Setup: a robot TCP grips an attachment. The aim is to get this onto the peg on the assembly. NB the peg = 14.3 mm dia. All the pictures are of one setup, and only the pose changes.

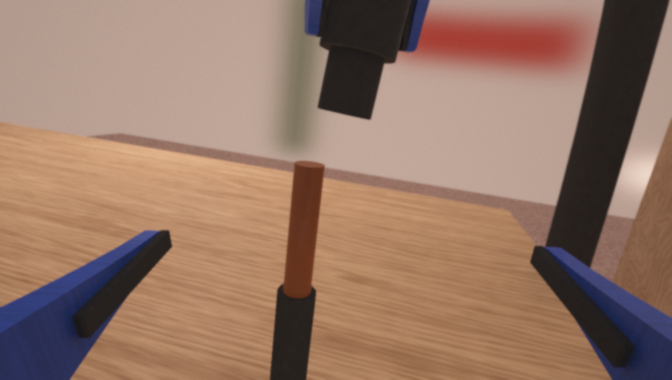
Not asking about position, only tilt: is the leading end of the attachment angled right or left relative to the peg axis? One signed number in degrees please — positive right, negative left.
-5.7
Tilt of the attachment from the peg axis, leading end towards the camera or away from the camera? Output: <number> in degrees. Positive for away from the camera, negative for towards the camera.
-1.7
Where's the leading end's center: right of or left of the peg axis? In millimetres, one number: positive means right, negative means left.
12.7
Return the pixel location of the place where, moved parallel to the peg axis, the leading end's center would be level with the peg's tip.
(337, 171)
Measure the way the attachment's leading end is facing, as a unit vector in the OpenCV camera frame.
[-0.22, 0.95, 0.23]

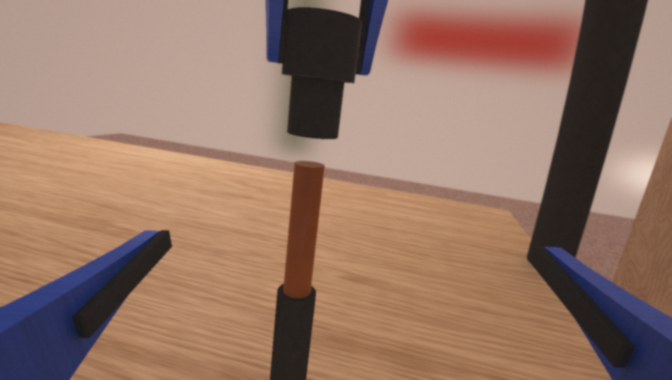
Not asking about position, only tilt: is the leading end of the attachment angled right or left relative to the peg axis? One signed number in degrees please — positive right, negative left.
0.0
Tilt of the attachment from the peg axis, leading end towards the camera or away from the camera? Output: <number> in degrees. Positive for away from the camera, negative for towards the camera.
0.0
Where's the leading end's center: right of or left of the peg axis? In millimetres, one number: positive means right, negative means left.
0.0
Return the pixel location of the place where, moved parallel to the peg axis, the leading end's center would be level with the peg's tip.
(309, 164)
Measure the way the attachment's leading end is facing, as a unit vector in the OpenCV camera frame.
[-0.12, 0.96, 0.26]
